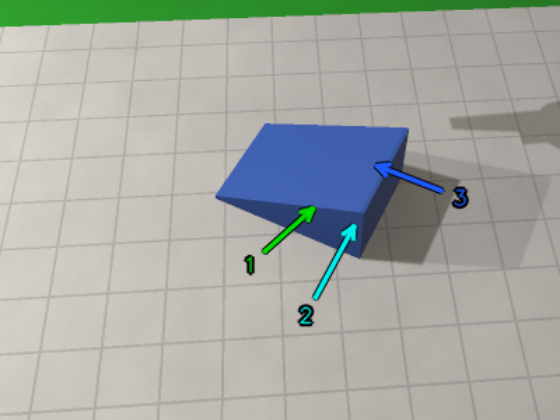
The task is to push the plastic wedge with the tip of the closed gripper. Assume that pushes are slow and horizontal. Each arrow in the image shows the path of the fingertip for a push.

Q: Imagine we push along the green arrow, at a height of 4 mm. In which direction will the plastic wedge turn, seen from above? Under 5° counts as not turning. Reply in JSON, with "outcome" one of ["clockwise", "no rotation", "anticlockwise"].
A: {"outcome": "no rotation"}
